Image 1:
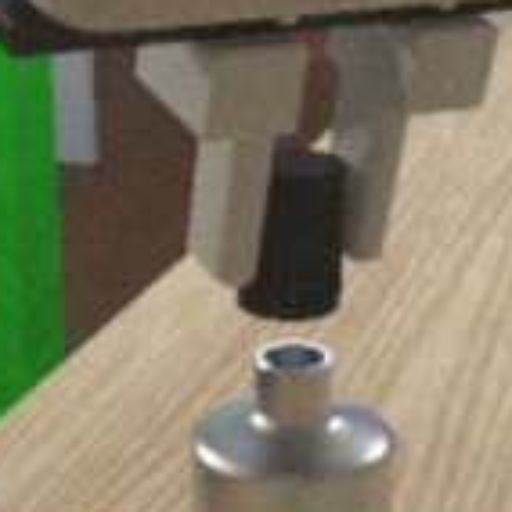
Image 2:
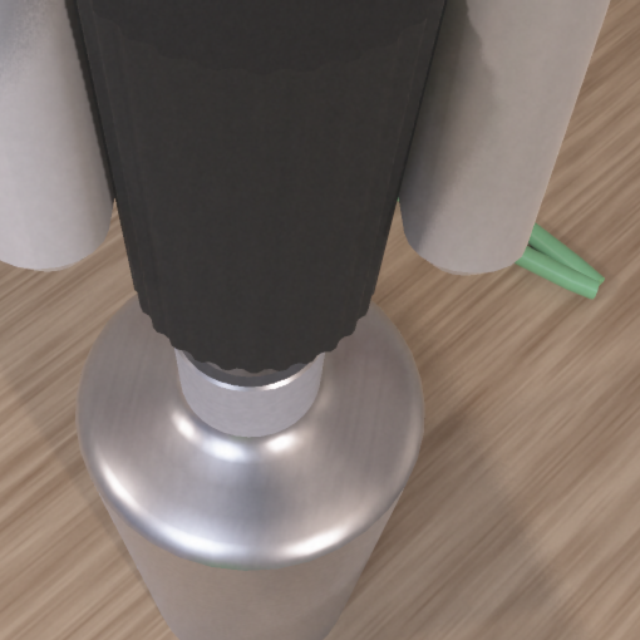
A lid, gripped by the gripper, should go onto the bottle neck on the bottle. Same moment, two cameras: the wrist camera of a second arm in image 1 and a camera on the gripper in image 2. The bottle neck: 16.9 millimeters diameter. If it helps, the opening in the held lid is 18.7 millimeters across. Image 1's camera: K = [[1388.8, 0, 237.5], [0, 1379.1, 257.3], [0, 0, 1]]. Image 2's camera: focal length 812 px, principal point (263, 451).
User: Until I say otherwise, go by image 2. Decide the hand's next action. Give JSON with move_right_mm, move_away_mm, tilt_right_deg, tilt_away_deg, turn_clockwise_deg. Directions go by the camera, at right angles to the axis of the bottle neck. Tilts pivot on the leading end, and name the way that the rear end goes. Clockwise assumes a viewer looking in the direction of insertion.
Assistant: {"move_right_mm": -0.5, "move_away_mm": 1.8, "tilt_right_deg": -1, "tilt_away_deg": -1, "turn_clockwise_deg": 0}

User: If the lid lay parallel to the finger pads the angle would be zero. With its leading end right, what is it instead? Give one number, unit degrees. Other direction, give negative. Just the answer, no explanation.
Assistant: -1
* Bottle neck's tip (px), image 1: (294, 356)
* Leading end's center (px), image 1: (288, 301)
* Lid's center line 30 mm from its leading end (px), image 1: (290, 167)
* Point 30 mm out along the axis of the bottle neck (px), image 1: (296, 223)
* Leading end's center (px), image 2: (254, 266)
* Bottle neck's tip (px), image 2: (250, 319)
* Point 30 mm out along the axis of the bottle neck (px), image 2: (248, 97)
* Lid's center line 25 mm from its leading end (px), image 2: (259, 26)
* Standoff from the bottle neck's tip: 12.0 mm
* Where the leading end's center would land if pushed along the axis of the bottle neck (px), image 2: (254, 334)
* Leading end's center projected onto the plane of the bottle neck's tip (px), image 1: (287, 353)

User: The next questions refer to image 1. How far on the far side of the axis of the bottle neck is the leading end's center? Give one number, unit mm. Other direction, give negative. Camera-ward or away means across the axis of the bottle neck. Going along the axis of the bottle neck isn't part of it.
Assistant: 1.3
